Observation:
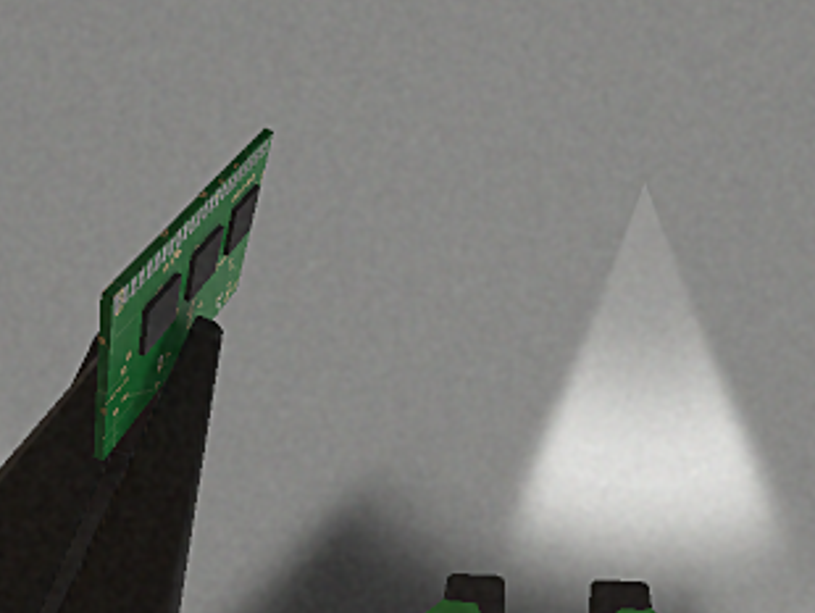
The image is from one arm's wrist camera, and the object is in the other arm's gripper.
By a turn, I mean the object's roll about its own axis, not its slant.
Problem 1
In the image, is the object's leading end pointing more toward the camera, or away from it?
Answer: toward
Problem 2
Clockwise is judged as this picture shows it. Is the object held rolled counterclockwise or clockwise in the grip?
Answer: clockwise
